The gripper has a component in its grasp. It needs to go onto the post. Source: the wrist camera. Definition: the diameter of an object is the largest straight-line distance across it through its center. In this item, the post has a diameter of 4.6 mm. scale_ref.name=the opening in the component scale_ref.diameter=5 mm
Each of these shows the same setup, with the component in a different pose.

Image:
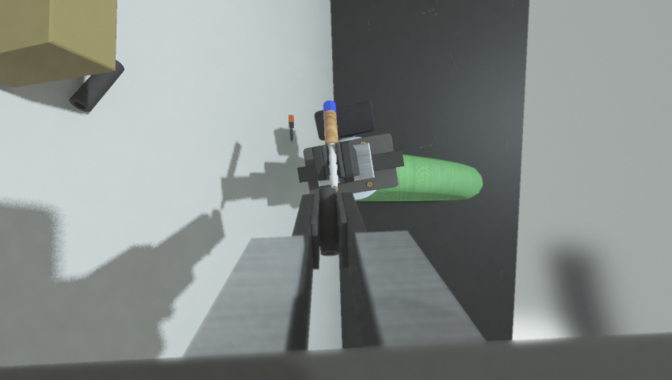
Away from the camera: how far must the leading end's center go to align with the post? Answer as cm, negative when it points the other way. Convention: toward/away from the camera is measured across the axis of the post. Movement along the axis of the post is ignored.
0.15

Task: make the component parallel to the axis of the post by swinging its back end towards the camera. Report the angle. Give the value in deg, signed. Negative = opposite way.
0

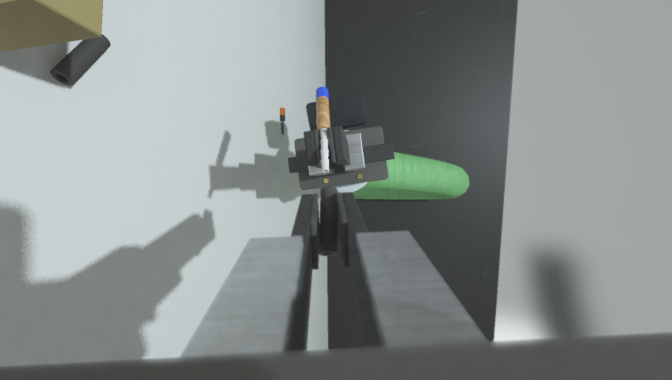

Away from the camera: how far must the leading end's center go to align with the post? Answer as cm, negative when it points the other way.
-0.35

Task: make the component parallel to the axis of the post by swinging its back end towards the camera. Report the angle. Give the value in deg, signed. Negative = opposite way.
1

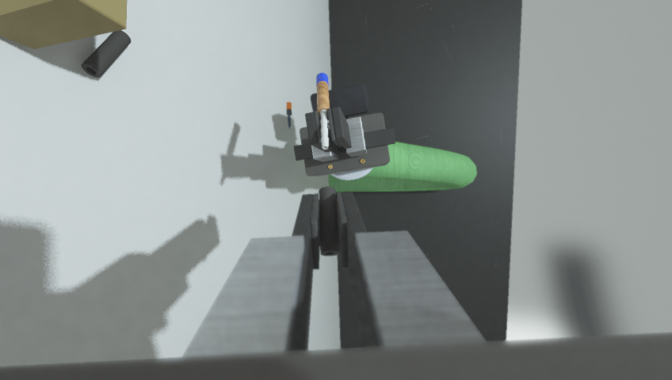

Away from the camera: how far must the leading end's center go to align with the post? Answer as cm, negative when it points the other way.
0.00

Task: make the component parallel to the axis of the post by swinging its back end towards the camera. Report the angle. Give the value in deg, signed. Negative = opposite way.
0

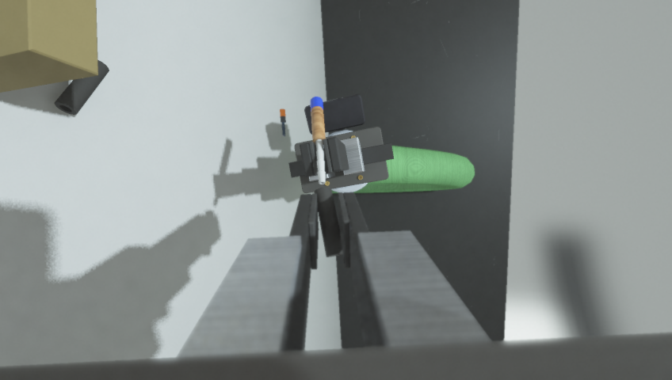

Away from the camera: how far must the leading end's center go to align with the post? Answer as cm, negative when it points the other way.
0.51

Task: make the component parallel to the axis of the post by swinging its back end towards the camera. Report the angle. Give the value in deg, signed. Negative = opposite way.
8

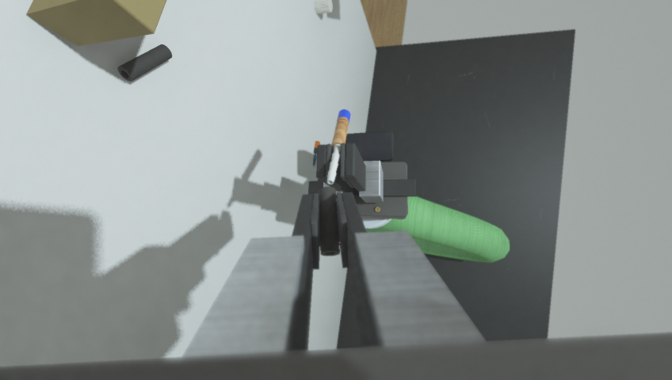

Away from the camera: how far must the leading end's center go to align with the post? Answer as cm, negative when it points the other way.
-0.30

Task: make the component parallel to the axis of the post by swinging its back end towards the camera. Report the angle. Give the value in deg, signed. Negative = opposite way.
9

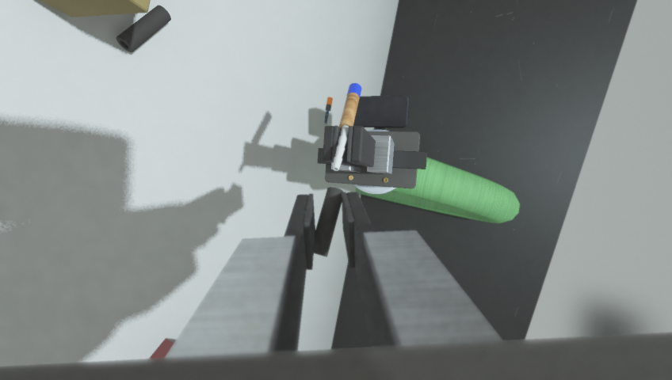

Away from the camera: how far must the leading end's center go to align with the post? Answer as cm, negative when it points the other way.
-0.22

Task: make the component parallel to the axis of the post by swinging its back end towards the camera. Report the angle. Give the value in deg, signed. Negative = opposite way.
11

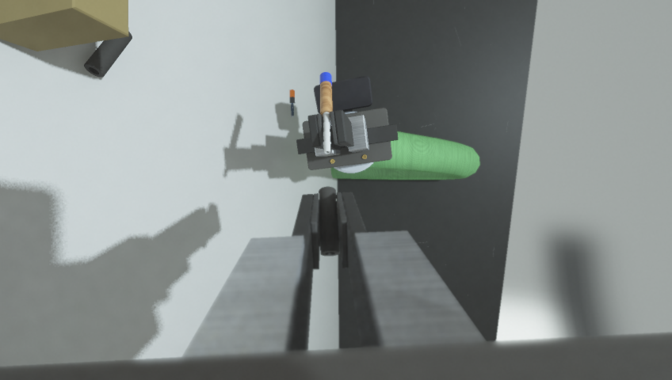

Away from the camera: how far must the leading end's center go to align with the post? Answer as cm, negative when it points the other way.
0.46

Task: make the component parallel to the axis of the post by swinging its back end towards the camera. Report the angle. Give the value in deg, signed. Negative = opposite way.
-4
